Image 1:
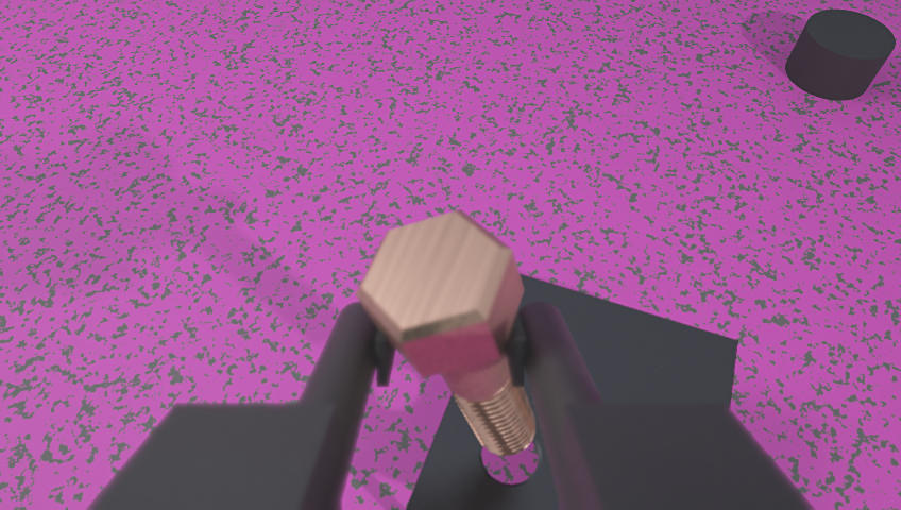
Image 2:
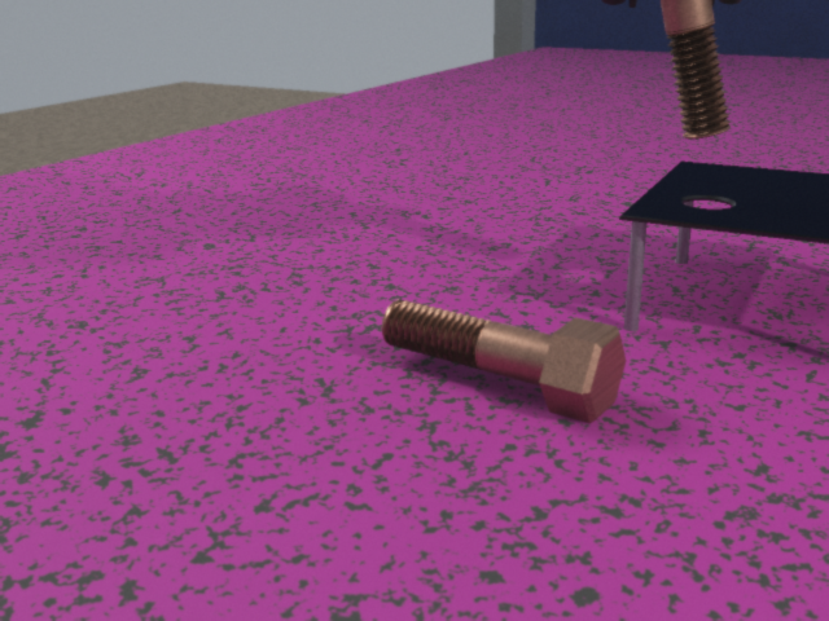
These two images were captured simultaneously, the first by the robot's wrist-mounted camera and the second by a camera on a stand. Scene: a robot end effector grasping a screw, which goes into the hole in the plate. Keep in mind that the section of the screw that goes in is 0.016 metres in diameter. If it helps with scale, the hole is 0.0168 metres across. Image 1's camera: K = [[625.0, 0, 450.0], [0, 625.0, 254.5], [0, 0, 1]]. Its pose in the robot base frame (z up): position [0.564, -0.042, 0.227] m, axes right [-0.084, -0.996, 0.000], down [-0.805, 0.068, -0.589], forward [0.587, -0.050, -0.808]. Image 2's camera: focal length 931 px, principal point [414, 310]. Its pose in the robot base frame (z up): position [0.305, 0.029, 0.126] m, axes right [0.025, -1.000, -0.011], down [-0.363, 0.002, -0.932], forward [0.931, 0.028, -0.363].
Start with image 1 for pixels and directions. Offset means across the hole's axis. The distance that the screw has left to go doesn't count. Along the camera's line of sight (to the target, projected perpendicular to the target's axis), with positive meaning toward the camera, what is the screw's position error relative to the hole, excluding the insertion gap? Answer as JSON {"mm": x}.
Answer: {"mm": 1.8}

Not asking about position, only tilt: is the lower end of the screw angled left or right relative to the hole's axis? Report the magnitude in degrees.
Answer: 14° right

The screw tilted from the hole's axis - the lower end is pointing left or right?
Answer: right
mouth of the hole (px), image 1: [510, 454]
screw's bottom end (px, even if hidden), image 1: [506, 427]
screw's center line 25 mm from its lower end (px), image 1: [487, 388]
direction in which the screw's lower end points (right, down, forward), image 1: [0.25, 0.58, 0.77]
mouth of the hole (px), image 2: [707, 201]
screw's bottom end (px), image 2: [706, 132]
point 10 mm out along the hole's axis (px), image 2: [710, 173]
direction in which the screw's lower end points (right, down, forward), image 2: [0.25, 0.92, 0.31]
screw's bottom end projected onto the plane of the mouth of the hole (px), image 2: [699, 202]
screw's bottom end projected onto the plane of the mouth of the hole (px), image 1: [500, 457]
